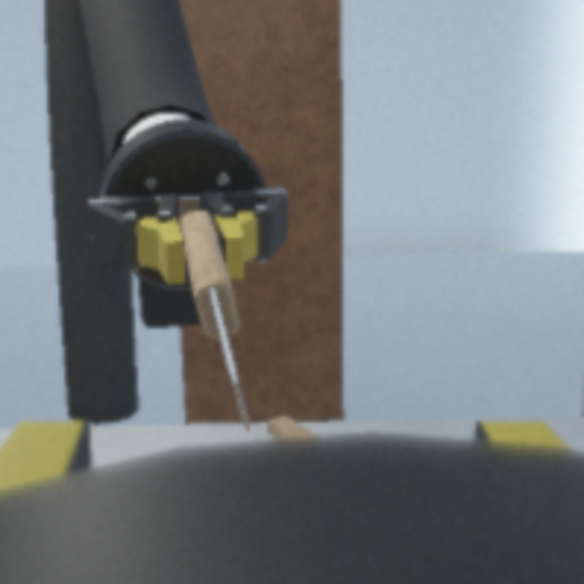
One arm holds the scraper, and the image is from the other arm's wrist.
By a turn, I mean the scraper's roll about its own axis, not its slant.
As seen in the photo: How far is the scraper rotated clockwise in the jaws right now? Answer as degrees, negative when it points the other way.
-13
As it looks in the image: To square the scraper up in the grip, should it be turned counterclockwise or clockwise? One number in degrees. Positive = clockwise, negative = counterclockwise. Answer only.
13
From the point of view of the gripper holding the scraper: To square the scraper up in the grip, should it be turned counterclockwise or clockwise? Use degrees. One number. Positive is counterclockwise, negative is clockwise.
13
